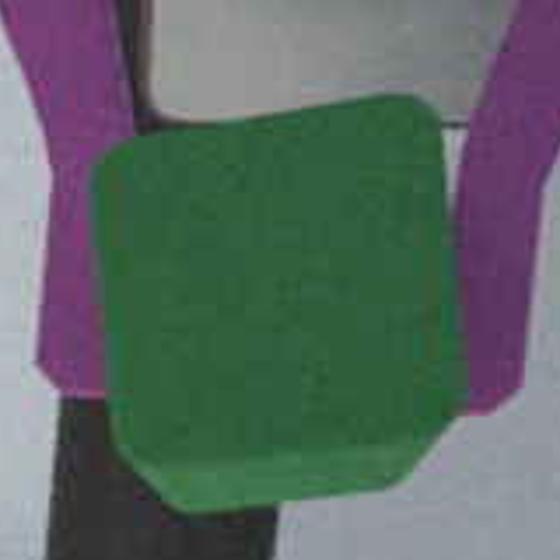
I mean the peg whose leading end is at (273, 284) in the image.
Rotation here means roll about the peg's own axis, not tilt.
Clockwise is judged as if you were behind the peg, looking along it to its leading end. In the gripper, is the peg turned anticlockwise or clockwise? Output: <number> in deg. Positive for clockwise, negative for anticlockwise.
+11
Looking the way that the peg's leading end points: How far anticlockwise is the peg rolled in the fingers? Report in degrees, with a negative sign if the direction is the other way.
-11
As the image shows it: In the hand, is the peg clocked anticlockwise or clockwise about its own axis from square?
anticlockwise
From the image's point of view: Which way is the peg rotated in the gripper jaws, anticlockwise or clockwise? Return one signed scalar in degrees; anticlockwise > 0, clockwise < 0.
+11
